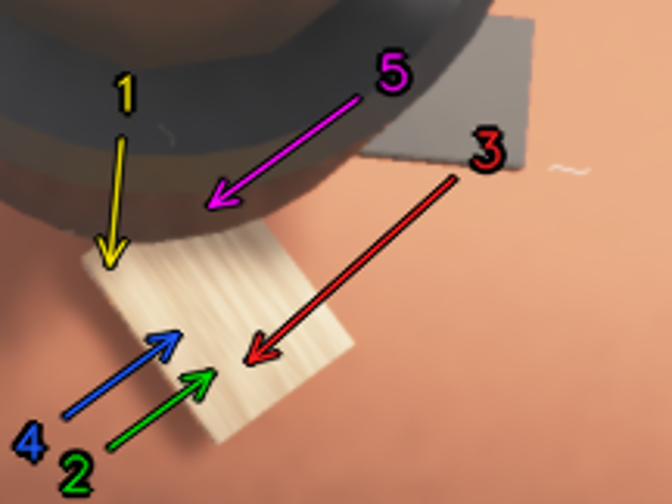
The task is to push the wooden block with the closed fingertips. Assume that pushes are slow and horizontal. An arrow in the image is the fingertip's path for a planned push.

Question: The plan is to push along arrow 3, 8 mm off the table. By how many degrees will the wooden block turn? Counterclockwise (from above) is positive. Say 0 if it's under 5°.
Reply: -45
